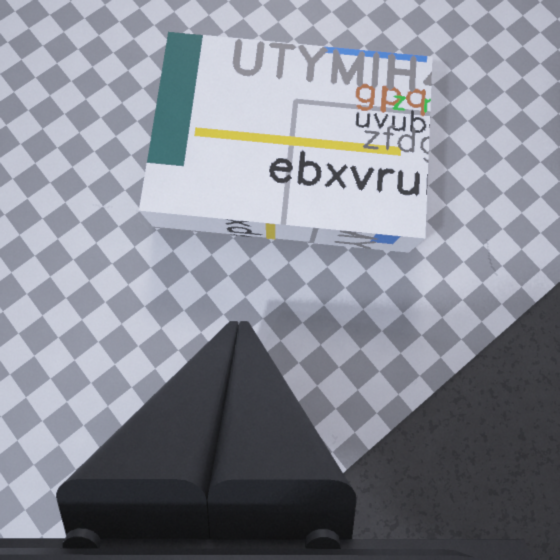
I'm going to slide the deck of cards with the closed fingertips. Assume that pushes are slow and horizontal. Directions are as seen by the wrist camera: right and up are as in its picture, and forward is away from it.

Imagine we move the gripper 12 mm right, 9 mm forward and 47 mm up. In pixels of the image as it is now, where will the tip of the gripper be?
(280, 186)

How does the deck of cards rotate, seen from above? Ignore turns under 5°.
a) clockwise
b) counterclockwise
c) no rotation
c
